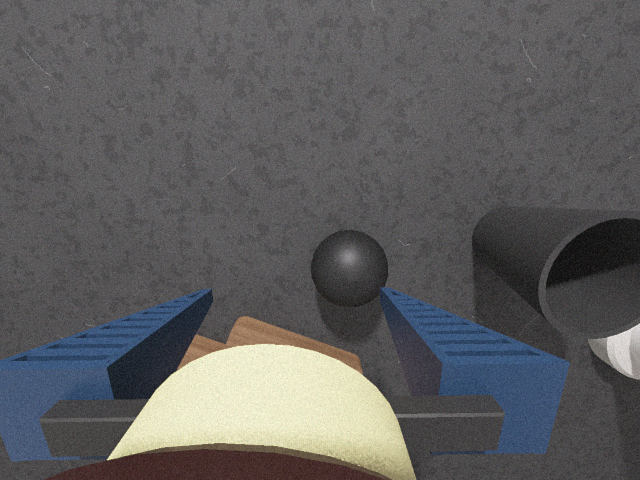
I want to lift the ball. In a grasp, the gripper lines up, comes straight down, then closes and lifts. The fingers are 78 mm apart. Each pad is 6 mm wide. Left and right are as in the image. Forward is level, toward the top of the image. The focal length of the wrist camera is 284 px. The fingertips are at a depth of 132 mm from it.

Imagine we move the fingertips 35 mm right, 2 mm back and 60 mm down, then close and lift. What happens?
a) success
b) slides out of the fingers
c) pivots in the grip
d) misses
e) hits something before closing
a
